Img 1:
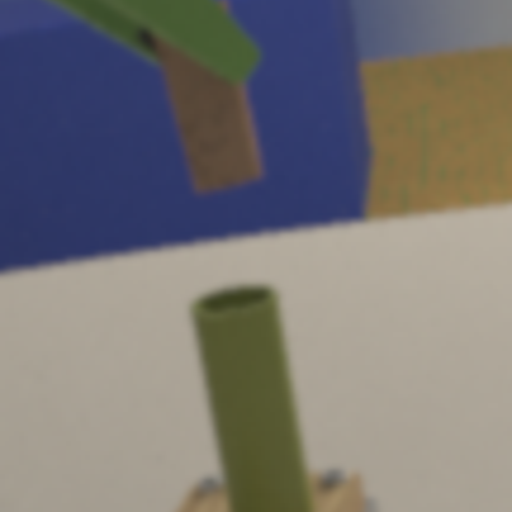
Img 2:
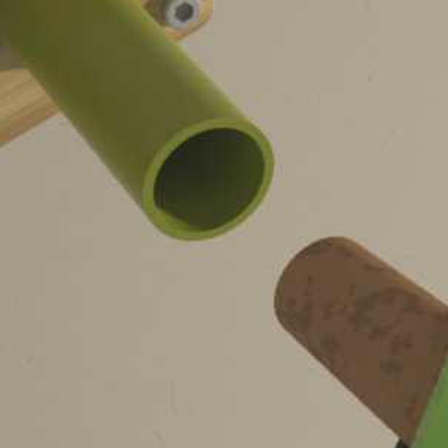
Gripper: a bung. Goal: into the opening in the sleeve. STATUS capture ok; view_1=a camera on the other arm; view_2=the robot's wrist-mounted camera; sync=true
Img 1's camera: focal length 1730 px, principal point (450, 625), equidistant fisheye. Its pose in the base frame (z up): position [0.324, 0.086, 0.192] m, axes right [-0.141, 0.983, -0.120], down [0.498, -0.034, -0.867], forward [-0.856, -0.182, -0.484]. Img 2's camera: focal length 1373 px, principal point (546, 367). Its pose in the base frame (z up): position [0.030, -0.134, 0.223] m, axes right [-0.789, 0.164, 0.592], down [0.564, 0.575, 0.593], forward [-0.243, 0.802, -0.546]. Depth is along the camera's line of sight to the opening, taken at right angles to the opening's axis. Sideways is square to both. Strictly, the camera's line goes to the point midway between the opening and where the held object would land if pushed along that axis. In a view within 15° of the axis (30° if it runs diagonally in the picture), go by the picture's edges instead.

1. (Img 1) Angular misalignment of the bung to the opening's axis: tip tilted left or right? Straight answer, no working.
right
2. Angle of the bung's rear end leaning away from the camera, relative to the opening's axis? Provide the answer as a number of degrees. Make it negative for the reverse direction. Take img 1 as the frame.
6.7
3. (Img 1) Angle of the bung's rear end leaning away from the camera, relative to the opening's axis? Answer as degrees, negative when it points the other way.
6.7
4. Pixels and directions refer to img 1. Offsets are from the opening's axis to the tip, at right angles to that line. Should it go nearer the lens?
Yes
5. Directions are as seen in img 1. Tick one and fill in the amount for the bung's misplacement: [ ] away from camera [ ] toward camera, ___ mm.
Away from camera, 1.3 mm
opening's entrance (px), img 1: (233, 299)
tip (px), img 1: (228, 183)
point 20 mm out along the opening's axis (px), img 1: (217, 203)
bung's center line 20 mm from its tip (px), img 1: (205, 85)
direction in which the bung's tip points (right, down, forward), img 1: [0.20, 0.90, 0.38]
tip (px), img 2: (323, 287)
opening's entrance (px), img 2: (210, 181)
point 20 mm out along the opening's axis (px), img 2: (287, 268)
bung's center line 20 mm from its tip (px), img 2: (422, 368)
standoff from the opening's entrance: 23.4 mm
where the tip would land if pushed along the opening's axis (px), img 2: (231, 185)
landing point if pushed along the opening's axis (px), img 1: (248, 294)
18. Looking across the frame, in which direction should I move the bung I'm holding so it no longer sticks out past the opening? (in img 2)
To the left.
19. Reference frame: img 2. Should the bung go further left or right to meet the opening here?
left
